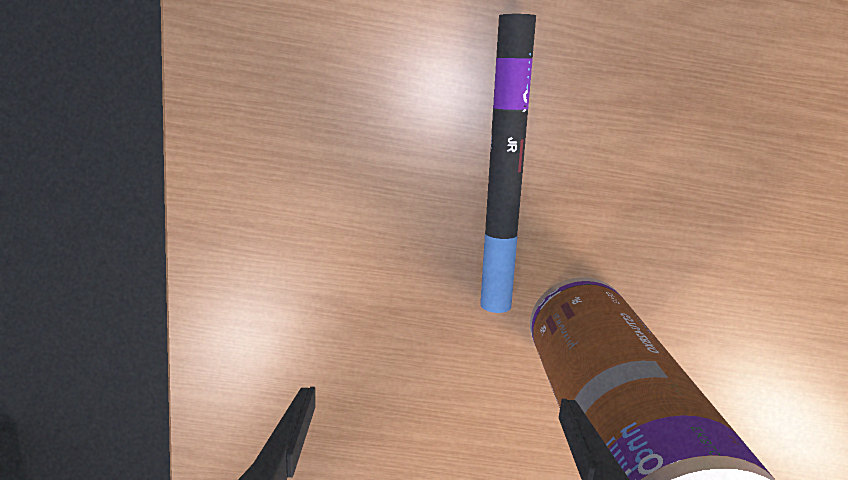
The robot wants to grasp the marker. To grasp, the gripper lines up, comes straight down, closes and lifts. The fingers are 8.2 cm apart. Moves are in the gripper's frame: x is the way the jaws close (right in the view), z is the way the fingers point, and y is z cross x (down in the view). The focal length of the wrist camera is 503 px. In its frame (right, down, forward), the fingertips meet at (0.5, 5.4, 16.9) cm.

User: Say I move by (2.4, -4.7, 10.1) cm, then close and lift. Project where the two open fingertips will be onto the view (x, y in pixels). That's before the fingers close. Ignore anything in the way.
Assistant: (404, 190) and (569, 199)

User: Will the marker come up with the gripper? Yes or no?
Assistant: Yes

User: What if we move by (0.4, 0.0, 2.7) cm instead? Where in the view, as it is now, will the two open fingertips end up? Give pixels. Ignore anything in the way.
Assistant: (340, 353) and (552, 363)

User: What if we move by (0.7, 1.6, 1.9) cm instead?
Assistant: (345, 401) and (559, 411)

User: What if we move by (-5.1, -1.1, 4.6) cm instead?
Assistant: (214, 299) and (413, 309)

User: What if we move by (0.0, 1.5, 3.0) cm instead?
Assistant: (331, 381) and (535, 390)

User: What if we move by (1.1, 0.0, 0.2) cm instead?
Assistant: (350, 393) and (591, 405)

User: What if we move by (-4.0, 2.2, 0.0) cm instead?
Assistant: (201, 442) and (436, 453)

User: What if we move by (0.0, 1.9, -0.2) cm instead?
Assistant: (315, 445) and (553, 456)

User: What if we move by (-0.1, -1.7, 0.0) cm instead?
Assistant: (311, 351) and (563, 363)
